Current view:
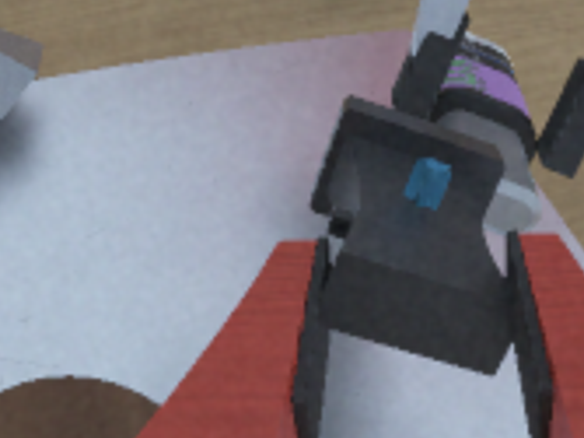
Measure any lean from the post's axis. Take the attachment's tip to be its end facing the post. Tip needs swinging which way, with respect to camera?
Toward the camera.
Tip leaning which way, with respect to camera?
Away from the camera.
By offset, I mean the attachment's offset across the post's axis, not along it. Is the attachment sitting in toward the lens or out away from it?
in
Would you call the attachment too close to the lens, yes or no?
Yes
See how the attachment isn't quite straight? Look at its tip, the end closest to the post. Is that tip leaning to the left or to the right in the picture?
Left
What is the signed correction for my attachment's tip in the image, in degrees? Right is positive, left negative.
2°
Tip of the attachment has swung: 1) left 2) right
1
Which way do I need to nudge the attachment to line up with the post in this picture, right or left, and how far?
Right, 15 mm
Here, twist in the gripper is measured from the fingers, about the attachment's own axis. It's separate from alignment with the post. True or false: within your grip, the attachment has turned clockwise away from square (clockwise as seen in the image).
True
